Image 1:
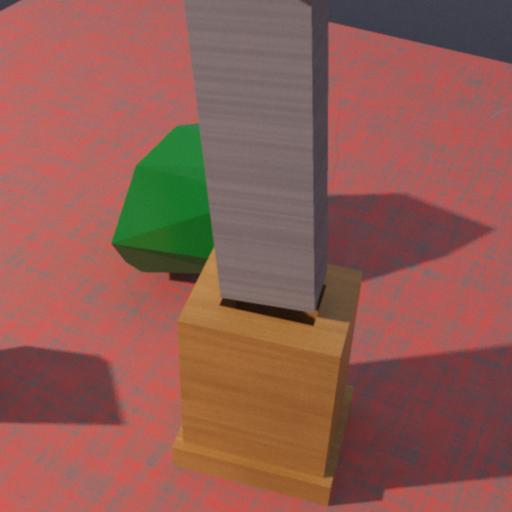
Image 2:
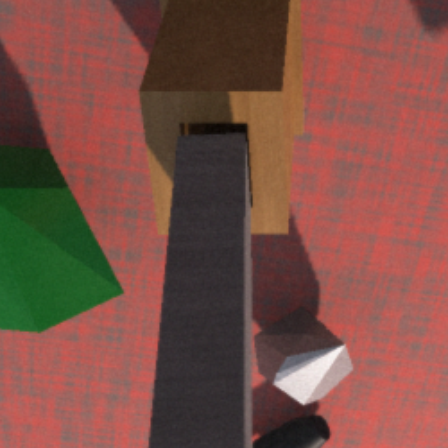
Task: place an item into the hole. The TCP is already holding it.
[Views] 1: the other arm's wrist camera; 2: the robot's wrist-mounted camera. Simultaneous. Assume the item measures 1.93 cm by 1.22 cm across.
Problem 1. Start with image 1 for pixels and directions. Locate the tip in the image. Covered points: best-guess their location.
(274, 283)

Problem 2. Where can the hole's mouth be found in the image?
(273, 295)

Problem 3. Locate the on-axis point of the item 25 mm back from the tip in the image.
(269, 187)

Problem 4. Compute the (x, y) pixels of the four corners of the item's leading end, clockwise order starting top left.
(237, 256), (327, 270), (314, 312), (220, 297)

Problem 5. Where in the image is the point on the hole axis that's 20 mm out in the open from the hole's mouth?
(278, 218)

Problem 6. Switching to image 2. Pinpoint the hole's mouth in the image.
(217, 166)

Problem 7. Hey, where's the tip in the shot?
(215, 175)

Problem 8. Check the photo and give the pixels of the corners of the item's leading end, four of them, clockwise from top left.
(177, 135), (245, 133), (251, 213), (187, 216)

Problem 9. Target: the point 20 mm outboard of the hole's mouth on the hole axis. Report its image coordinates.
(206, 231)

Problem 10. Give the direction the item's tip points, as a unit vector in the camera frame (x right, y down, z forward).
[-0.10, -0.62, 0.78]

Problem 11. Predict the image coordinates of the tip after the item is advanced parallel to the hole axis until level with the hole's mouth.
(217, 166)

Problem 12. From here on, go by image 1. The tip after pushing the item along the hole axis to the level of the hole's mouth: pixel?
(273, 295)

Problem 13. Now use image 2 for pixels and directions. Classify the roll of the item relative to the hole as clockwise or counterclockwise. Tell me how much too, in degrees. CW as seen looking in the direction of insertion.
0°

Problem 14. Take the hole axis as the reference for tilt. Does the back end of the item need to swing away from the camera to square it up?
No
